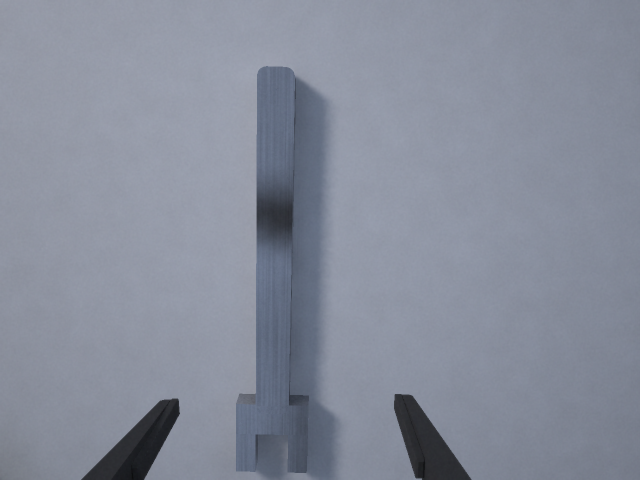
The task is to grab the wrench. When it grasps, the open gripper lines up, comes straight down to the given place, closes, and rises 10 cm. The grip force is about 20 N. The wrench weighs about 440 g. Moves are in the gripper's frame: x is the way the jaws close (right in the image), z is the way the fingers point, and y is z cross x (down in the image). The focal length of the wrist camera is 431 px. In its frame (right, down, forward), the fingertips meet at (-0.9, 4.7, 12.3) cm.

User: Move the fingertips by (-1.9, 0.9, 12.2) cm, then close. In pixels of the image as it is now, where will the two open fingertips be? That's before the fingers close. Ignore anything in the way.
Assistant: (215, 300) and (323, 298)

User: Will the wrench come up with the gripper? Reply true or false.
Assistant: true

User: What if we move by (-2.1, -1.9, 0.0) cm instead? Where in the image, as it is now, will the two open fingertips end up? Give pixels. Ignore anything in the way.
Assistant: (97, 345) and (317, 341)

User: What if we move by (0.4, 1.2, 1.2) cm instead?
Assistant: (207, 420) and (400, 416)

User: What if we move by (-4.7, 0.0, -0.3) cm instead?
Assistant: (8, 414) and (227, 409)

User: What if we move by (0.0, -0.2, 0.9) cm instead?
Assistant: (188, 385) and (389, 380)
